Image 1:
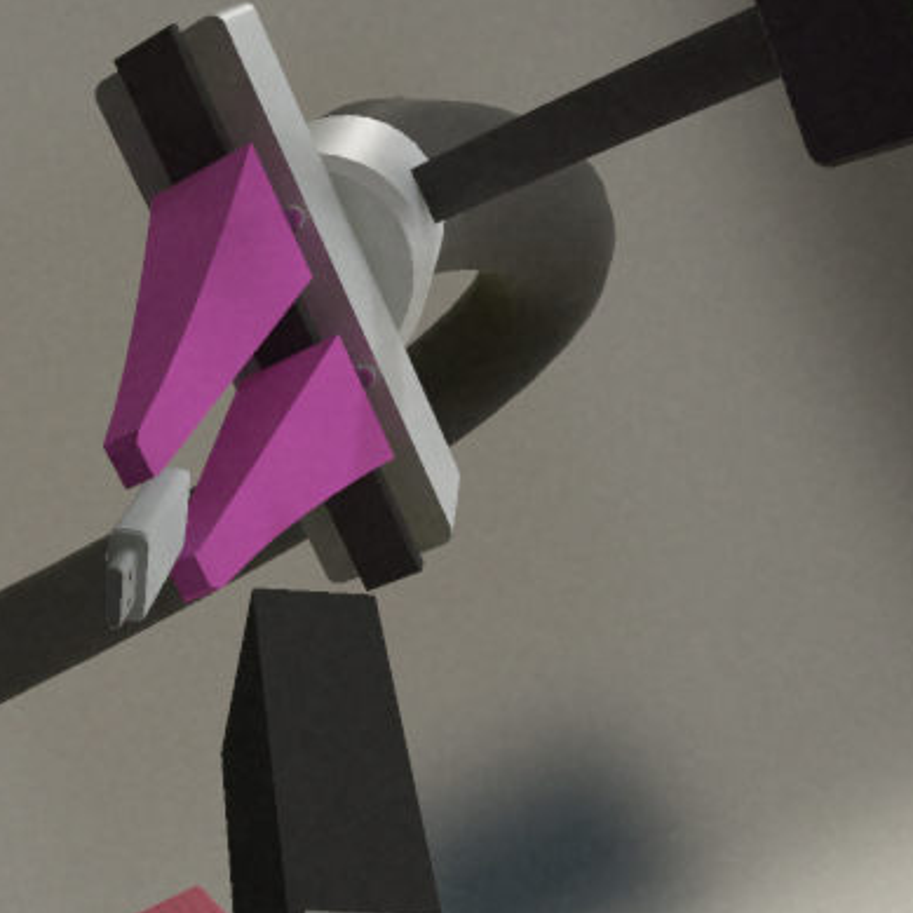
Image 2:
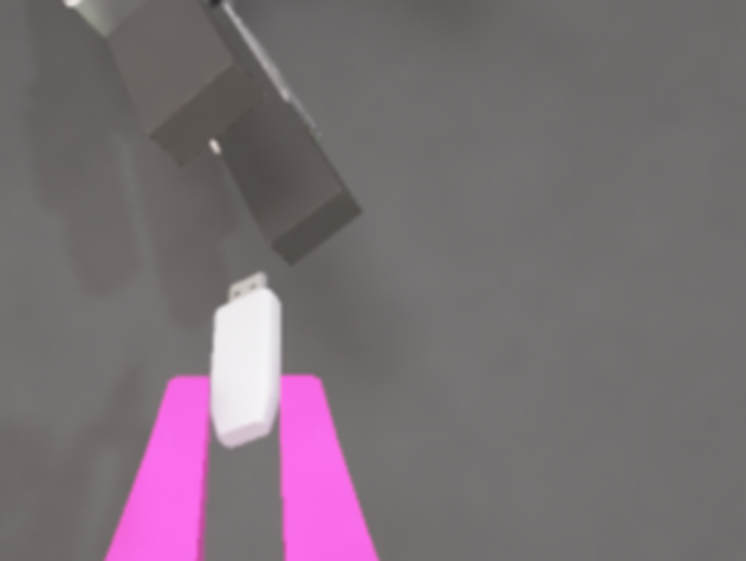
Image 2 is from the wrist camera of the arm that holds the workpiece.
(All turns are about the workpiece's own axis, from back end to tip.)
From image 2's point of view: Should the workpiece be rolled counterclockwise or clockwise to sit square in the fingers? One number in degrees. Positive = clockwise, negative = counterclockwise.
+31
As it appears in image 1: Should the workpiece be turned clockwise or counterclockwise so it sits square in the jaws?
counterclockwise
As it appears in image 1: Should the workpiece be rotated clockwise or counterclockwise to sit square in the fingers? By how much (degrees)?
31° counterclockwise
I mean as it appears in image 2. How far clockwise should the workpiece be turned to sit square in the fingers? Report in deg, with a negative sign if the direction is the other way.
+31
